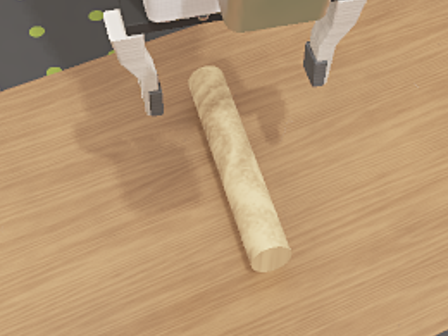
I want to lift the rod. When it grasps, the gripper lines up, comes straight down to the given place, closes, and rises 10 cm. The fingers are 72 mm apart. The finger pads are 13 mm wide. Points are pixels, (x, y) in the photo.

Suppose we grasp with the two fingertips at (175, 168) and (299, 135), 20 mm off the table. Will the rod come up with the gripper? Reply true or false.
false
